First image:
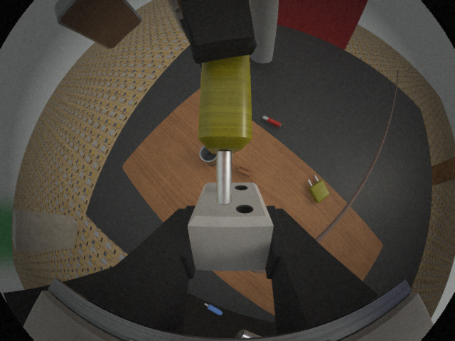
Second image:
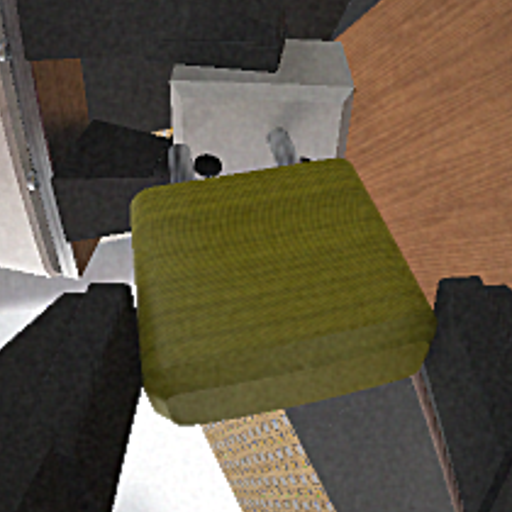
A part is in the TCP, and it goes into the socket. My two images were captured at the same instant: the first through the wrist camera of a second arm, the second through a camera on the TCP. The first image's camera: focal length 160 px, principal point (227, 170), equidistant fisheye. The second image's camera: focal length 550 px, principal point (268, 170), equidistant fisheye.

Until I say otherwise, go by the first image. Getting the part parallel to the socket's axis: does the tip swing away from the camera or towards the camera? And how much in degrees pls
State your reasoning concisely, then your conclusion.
If it were straight, the part would be seen about 65° from end-on
It's seen about 77° from end-on
Its back end leans 77 - 65 = 12° away from the camera, so its tip points towards the camera
So: 12° away

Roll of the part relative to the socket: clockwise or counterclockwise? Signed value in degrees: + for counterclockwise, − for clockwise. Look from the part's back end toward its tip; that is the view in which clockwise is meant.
4

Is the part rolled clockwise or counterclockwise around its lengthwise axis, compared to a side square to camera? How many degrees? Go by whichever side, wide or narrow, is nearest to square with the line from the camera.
2° counterclockwise

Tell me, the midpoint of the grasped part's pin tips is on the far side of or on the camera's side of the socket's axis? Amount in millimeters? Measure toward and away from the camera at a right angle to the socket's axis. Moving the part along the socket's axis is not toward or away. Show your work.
The first image: tip at (223, 196), socket at (242, 196)
The second image: tip at (228, 143), socket at (254, 167)
Let g be the gap along the axis, d the offset away from the first image's camera, and s the offset to the right in the first image
s ≈ -7.3 mm
In the first image it looks -0.1 mm out along the axis: 0.9 g + 0.43 d + 0.03 s = -0.1
In the second image it looks -5.1 mm across the axis (right is positive): 1.0 d - 0.03 s = -5.1
Solving: g = 2.7 mm, d = -5.3 mm
So: 5.3 mm to the camera's side

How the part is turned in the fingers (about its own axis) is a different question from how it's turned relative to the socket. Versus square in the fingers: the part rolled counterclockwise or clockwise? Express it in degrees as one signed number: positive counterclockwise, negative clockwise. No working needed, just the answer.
0
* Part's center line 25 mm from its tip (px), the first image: (223, 125)
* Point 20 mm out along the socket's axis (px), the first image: (243, 144)
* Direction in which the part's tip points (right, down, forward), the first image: [-0.01, 1.00, 0.06]
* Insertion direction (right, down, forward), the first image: [0.01, 0.96, 0.28]
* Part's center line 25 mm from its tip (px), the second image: (255, 234)
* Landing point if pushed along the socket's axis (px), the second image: (229, 136)
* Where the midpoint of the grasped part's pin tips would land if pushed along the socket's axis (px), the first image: (223, 203)

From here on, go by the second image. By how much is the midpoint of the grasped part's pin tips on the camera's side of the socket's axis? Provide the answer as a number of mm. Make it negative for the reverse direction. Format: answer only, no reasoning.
7.2
